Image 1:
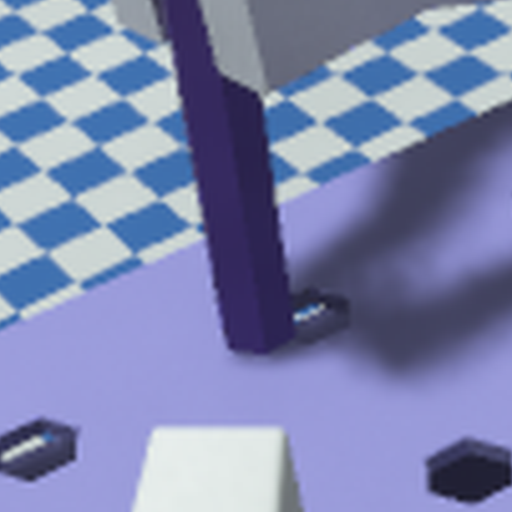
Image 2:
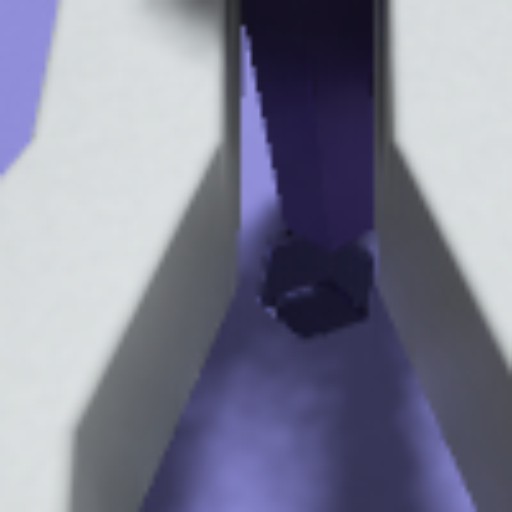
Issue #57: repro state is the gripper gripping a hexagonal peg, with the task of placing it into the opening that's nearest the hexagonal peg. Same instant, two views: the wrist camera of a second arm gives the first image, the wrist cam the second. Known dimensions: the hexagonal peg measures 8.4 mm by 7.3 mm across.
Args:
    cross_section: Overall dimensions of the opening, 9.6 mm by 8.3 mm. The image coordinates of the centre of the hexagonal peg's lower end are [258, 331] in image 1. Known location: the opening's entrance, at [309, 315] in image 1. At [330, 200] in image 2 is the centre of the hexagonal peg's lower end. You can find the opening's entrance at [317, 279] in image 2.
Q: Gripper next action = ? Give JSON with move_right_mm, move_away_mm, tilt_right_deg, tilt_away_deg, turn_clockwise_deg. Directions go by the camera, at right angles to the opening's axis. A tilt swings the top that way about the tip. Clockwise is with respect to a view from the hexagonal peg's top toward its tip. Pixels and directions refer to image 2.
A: {"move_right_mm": -1.2, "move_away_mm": -5.9, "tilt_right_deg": 2, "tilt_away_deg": 3, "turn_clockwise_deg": 11}
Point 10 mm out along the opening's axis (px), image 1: [293, 239]
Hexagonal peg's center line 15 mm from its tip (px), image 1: [238, 211]
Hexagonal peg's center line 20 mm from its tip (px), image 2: [322, 118]
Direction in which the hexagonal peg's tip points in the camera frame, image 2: [0.04, 0.41, 0.91]
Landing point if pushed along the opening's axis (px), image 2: [330, 205]
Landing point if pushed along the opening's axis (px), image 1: [260, 340]
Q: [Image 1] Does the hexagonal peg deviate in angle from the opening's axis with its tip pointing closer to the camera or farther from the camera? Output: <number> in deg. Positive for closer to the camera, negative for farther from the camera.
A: 0.2
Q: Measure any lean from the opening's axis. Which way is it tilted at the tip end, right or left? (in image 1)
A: left
